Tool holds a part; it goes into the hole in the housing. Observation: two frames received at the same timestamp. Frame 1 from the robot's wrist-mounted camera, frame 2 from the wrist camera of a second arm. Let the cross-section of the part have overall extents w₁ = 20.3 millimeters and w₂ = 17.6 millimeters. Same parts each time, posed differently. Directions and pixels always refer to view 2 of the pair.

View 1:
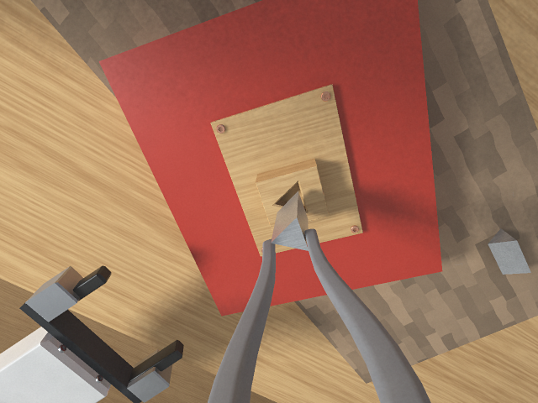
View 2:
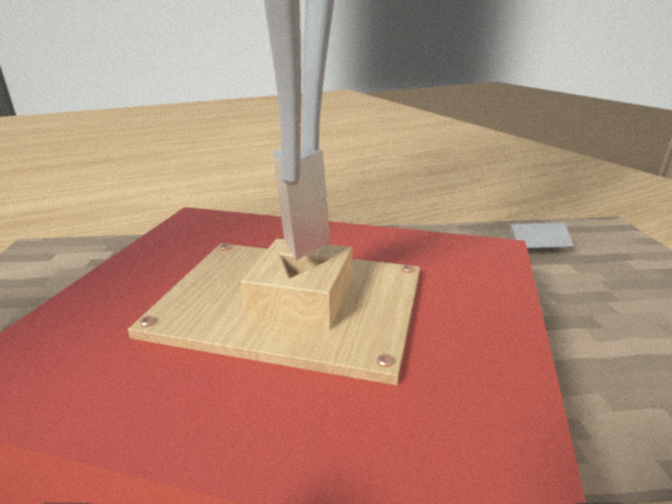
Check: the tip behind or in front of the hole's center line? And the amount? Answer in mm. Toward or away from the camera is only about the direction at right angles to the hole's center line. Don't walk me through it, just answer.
0.6 mm in front
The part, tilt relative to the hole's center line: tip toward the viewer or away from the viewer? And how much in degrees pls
2° away
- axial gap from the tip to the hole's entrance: 7.7 mm

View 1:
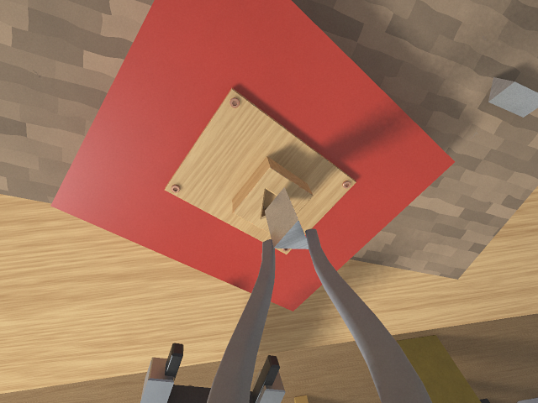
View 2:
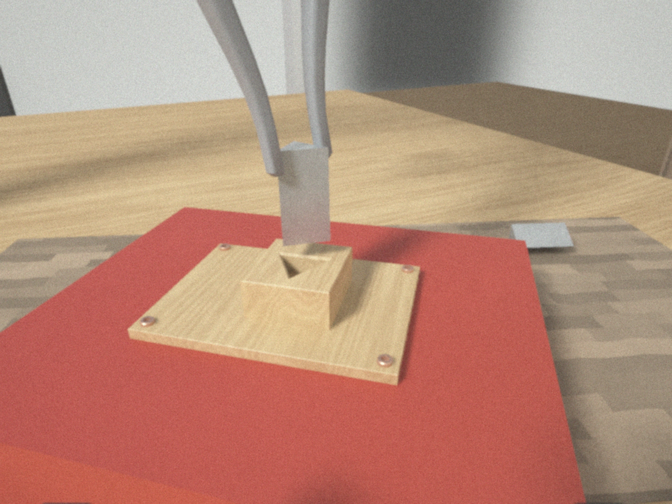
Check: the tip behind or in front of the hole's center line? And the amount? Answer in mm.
6.5 mm behind
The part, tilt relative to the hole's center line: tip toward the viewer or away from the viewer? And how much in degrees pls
3° toward
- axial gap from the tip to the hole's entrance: 8.2 mm

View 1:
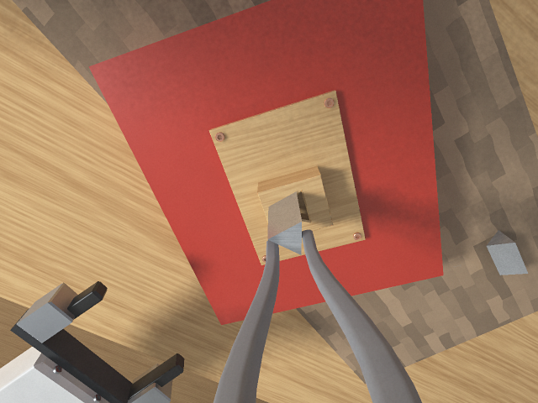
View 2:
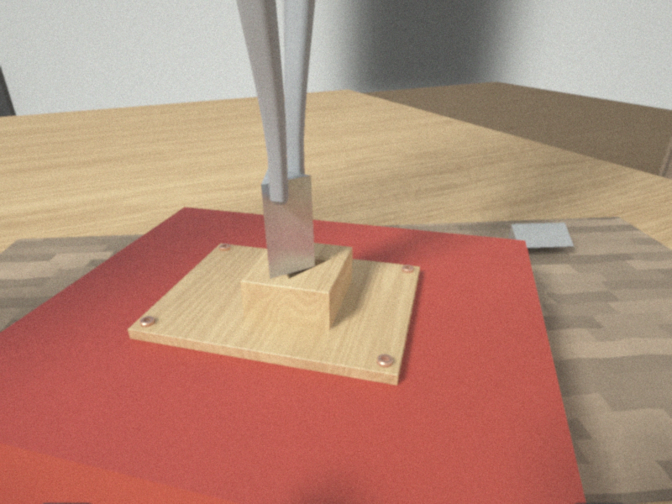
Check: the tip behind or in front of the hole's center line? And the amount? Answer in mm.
3.3 mm in front
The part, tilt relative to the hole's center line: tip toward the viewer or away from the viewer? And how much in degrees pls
0°
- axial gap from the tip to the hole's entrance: 0.2 mm

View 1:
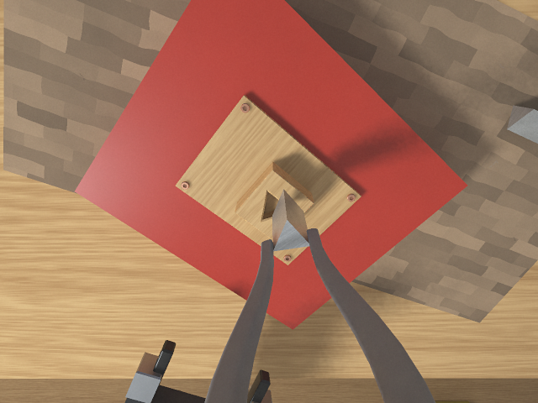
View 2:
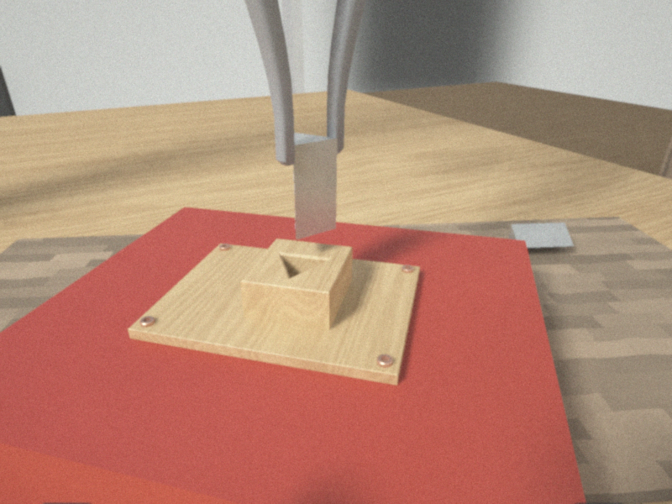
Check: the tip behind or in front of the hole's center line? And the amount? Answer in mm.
9.6 mm behind
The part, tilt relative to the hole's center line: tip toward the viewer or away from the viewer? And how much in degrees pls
0°
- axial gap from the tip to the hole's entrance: 11.1 mm
